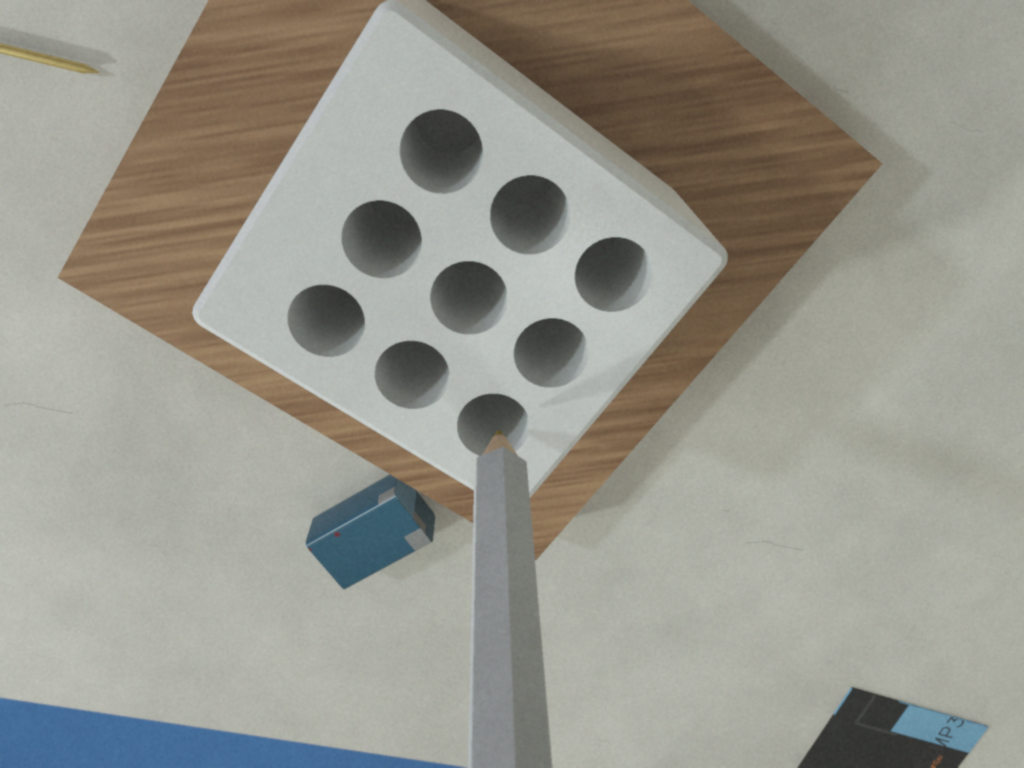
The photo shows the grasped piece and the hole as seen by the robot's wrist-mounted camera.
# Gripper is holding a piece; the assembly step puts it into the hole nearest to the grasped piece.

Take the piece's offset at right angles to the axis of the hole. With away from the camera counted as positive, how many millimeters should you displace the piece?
1 mm
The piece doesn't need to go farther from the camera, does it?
Yes, it does.
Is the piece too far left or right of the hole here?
right
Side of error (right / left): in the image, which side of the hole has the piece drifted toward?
Right
